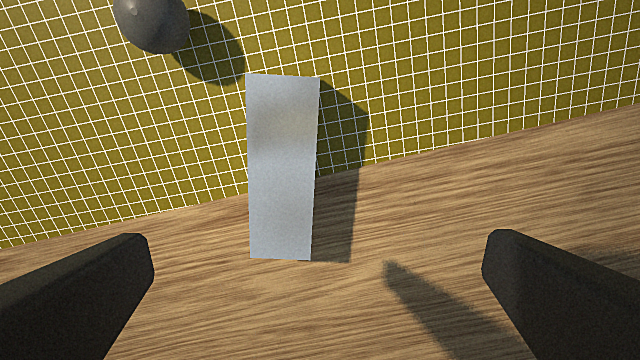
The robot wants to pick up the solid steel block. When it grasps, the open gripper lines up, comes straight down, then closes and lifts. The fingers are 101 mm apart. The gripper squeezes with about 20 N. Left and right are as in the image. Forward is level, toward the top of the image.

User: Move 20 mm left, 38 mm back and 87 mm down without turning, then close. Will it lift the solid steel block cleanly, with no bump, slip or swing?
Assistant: No

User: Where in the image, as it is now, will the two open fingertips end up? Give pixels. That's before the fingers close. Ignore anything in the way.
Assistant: [206, 226] and [366, 225]

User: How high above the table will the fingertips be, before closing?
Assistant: 17 mm

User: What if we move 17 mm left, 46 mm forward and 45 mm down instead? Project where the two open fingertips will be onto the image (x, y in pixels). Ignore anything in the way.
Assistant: [145, 89] and [400, 87]

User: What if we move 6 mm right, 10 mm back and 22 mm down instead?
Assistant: [201, 245] and [463, 242]

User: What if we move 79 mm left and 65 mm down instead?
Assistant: [63, 182] and [261, 180]

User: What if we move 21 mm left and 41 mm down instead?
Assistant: [154, 200] and [386, 198]

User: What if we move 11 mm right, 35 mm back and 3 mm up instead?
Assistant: [200, 350] and [503, 346]

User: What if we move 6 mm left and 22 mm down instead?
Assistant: [165, 222] and [436, 219]

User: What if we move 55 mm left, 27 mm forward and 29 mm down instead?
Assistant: [25, 147] and [305, 145]
